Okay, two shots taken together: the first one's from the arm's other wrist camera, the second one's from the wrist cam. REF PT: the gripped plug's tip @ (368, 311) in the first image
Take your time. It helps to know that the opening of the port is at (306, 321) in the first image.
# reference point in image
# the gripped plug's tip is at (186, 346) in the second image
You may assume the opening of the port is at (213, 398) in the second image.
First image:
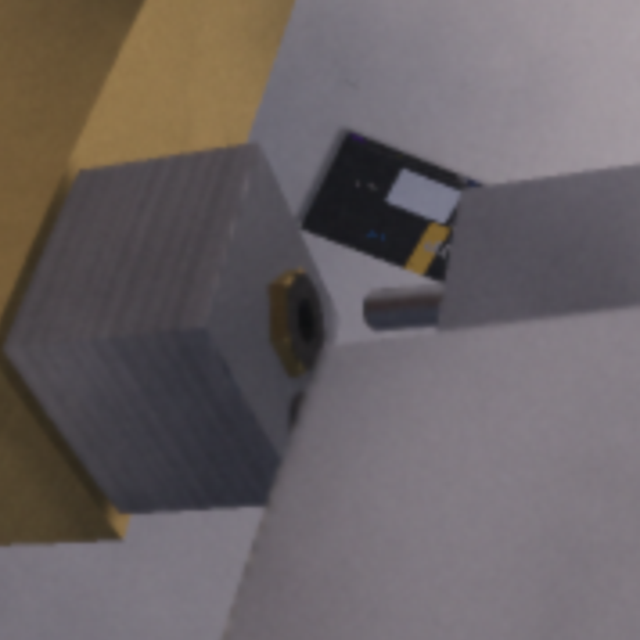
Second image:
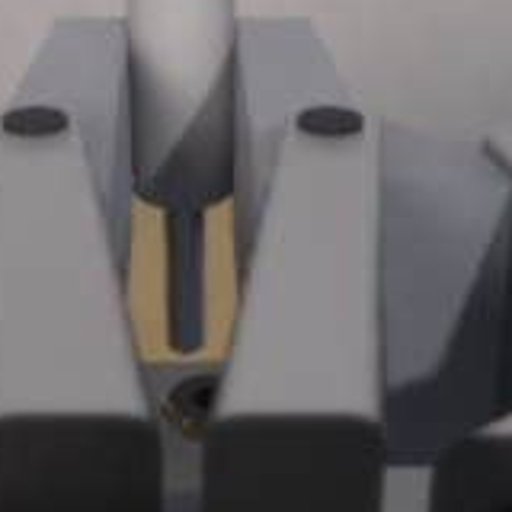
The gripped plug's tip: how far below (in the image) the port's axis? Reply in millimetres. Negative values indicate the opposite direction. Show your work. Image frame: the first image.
Tip at (368, 311), port at (306, 321)
Gap along the axis ≈ 7.7 mm
Pushed straight in, it lands at (291, 320)
Its miss has a component of 2.8 px up in the image
Scale that way ≈ 10.52 px/mm
Offset = 2.8 / 10.52 = 0.3 mm
Answer: -0.3
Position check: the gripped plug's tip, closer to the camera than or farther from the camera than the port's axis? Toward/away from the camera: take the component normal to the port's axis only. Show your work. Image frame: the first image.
The first image: tip at (368, 311), port at (306, 321)
The second image: tip at (186, 346), port at (213, 398)
Let g be the gap along the axis, d the offset away from the first image's camera, and s the offset downward in the first image
s ≈ -0.3 mm
In the first image it looks 5.9 mm out along the axis: 0.93 g + 0.36 d = 5.9
In the second image it looks -2.7 mm across the axis (right is positive): 0.69 d + 0.73 s = -2.7
Solving: g = 7.7 mm, d = -3.6 mm
Answer: Closer
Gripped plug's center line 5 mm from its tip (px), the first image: (419, 306)
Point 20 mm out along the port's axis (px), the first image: (505, 298)
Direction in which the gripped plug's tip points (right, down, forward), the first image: [-0.98, 0.10, 0.18]
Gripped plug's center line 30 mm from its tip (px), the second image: (181, 69)
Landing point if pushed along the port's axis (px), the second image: (186, 411)
